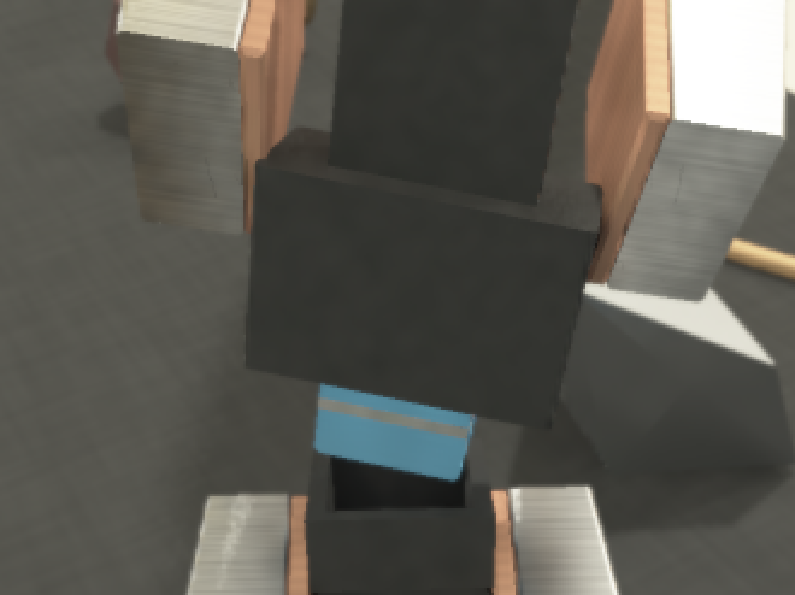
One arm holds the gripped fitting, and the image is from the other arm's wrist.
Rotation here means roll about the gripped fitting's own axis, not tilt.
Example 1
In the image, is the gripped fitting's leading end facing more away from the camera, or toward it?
away
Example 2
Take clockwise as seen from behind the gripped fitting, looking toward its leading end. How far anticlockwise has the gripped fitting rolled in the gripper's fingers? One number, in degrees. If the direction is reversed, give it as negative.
-9
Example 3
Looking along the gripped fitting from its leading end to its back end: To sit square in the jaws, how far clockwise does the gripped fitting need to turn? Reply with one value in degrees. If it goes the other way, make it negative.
9
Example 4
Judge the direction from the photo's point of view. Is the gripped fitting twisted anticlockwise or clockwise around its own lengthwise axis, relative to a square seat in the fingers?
clockwise
